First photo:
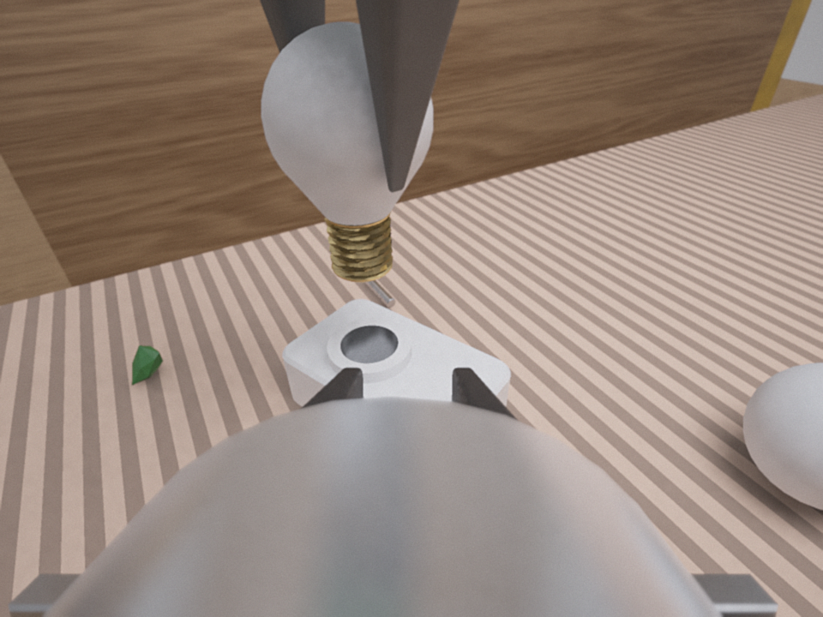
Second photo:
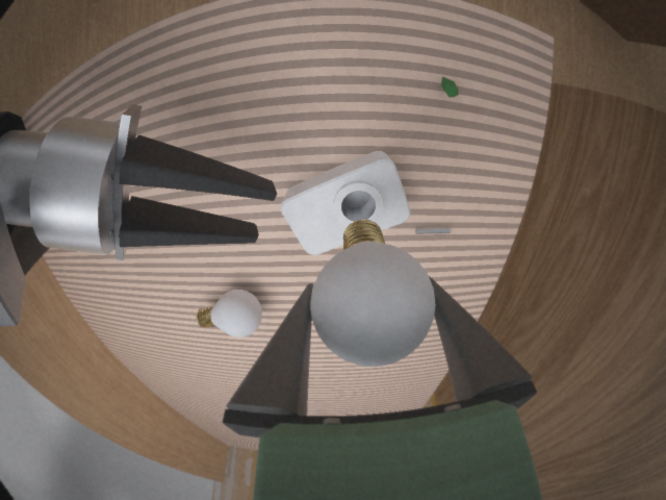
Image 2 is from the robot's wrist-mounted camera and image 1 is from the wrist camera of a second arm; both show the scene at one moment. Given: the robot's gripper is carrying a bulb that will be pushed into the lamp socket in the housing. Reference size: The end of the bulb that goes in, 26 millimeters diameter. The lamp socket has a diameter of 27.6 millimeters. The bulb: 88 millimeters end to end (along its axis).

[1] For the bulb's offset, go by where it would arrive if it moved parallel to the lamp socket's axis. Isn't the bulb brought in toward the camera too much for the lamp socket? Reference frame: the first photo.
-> Yes
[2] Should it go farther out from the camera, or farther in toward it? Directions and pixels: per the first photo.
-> Farther out from the camera, 1.1 mm.
